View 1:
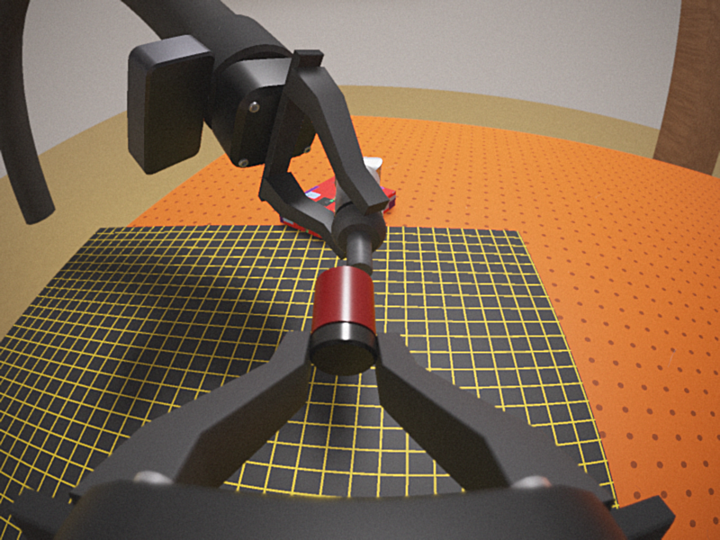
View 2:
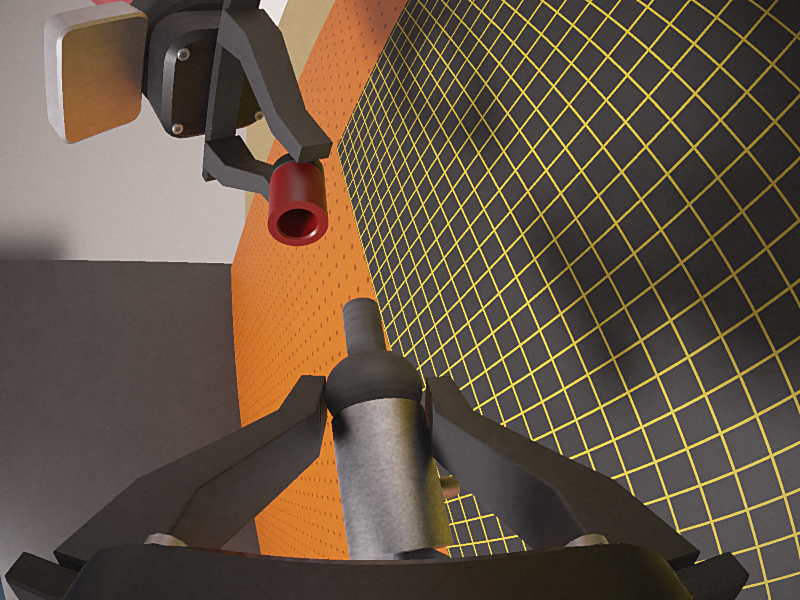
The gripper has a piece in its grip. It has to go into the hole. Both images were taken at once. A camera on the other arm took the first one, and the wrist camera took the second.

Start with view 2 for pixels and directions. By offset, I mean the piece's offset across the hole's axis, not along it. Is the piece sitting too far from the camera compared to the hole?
Yes

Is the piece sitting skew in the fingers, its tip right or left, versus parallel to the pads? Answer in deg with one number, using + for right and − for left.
-9
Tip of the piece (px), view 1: [359, 272]
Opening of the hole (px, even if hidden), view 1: [344, 287]
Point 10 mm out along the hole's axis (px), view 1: [344, 263]
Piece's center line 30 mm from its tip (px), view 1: [358, 222]
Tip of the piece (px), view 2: [360, 308]
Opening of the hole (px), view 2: [298, 224]
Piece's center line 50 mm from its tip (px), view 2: [391, 496]
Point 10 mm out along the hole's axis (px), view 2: [298, 250]
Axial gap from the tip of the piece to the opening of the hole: 23.6 mm
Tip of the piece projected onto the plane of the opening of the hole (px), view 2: [351, 245]
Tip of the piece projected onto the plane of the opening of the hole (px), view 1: [360, 323]
